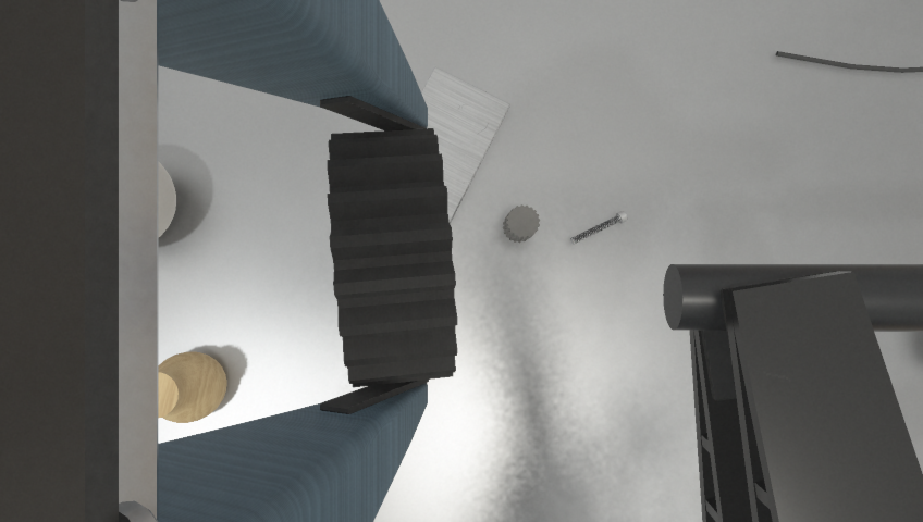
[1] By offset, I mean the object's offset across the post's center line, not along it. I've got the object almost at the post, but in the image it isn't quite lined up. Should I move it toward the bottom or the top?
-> bottom
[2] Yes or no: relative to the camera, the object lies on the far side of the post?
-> Yes
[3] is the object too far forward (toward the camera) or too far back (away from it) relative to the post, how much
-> too far back, 3 mm
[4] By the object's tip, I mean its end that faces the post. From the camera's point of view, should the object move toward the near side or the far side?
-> Toward the near side.
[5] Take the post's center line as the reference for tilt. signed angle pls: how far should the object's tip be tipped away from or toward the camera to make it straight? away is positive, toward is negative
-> -11°
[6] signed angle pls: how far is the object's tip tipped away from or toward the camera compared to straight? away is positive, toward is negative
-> +11°
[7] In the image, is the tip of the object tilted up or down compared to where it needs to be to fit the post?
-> up
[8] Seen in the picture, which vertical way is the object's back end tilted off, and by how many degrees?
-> Down, 5°
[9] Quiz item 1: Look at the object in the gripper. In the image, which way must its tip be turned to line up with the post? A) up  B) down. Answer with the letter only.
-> B
